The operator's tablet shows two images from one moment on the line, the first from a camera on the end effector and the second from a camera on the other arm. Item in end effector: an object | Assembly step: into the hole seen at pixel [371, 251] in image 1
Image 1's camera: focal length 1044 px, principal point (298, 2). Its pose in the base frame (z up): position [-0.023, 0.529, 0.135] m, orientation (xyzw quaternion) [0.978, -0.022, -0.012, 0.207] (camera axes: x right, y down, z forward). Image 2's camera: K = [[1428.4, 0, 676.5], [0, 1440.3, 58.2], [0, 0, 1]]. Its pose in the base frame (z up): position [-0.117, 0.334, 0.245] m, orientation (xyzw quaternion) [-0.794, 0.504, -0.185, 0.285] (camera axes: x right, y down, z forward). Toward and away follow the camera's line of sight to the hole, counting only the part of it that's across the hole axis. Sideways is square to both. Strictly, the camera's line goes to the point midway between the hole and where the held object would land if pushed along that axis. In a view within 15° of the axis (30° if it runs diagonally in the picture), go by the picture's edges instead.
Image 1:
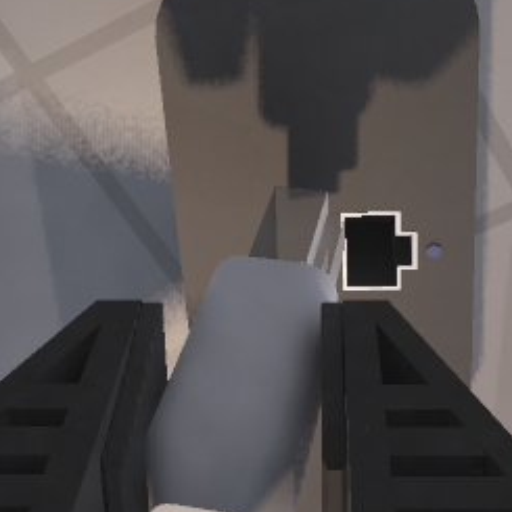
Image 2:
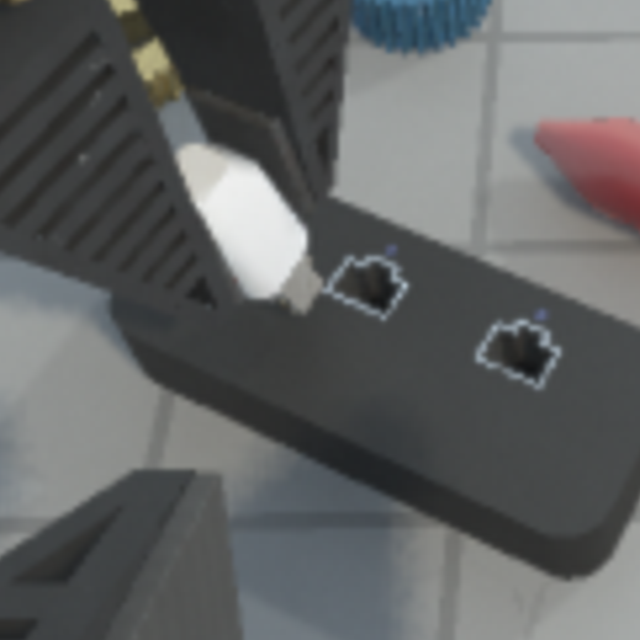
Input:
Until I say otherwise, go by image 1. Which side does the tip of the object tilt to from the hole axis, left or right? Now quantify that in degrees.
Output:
Right, 11°

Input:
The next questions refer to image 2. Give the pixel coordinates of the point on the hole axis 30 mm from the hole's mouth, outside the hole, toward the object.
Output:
(337, 192)

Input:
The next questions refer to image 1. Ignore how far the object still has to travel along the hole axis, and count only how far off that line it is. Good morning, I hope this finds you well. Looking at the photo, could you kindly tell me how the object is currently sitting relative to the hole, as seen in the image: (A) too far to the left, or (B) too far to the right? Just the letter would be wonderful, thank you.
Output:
A

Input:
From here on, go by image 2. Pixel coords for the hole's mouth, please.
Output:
(366, 287)

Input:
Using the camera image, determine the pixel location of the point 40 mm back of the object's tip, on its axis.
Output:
(207, 191)

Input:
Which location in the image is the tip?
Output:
(286, 286)

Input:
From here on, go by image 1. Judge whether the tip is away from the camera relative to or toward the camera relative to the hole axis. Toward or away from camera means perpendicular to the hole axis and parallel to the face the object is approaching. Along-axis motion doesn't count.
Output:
Toward

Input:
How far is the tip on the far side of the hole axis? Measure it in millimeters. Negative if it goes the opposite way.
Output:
-9.5

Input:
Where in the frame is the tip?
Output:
(302, 225)

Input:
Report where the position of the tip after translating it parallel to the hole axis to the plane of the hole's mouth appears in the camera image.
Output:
(303, 194)

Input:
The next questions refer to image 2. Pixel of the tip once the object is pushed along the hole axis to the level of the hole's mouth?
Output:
(294, 306)

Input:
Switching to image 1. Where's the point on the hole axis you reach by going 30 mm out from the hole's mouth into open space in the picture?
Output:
(384, 422)

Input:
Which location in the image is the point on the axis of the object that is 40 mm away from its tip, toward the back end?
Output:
(217, 486)

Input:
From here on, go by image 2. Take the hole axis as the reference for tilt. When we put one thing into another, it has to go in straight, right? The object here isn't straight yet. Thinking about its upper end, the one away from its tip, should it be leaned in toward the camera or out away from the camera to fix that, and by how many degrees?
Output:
Out away from the camera, 7 degrees.
